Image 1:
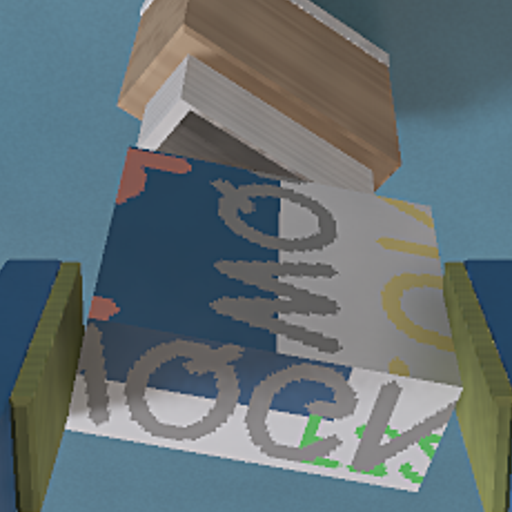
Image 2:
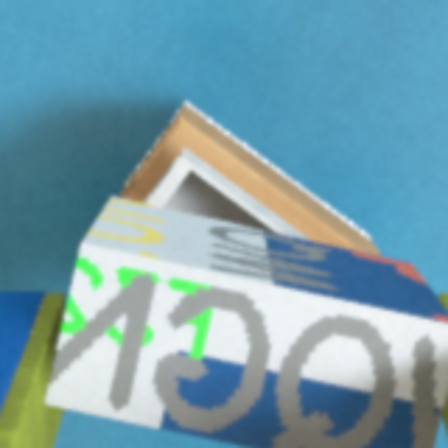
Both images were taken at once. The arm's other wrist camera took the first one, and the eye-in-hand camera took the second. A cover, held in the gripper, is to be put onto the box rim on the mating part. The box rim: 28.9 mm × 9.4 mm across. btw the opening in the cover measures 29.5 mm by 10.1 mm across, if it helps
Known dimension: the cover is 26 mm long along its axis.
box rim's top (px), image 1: (257, 187)
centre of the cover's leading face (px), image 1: (266, 224)
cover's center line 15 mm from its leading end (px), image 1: (263, 322)
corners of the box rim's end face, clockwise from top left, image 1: (180, 98), (377, 221), (328, 268), (135, 152)
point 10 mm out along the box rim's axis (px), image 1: (254, 243)
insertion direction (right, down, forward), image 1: [0.03, -0.47, 0.88]
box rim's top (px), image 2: (256, 261)
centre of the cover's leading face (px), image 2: (247, 292)
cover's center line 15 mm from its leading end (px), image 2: (251, 330)
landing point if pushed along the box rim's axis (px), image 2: (245, 274)
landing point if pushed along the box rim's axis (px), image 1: (268, 177)
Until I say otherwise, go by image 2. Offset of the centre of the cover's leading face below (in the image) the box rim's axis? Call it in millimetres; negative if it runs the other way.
2
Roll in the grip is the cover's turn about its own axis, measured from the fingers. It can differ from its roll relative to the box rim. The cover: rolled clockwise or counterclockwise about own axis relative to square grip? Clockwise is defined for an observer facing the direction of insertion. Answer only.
clockwise
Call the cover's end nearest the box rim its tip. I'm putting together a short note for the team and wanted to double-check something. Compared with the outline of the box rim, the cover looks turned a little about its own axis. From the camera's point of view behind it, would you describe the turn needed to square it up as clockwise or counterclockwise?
Clockwise
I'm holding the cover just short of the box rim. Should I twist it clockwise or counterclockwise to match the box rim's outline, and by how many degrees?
Clockwise, 24 degrees.
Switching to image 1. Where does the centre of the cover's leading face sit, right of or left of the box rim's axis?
right
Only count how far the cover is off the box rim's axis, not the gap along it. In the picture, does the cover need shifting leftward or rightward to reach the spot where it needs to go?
It needs shifting leftward.
